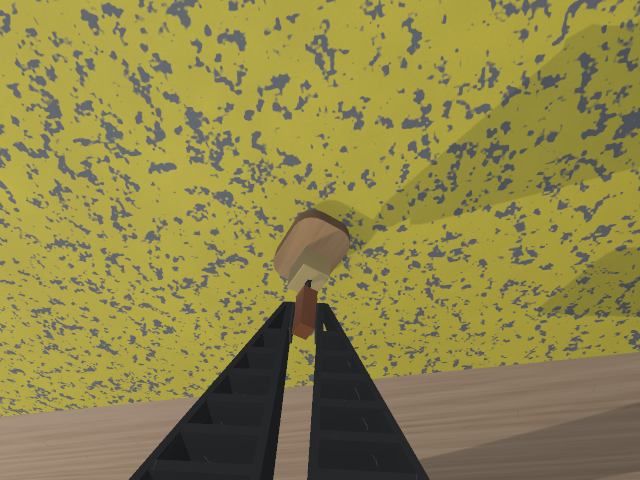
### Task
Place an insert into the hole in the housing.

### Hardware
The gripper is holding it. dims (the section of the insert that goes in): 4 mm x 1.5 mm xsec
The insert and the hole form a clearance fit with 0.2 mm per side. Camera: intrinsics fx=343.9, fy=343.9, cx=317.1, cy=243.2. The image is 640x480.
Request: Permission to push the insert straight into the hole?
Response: Yes. It's lined up and straight, so push it straight in.

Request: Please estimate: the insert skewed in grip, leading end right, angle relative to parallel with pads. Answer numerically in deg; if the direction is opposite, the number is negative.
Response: 0
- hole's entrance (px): [308, 282]
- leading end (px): [307, 283]
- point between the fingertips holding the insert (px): [305, 310]
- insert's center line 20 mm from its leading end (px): [305, 312]
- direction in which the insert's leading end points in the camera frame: [0.04, -0.55, 0.84]
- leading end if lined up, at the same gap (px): [307, 283]
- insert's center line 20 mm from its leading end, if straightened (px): [304, 312]
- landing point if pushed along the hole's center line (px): [308, 282]
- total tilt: 0 deg
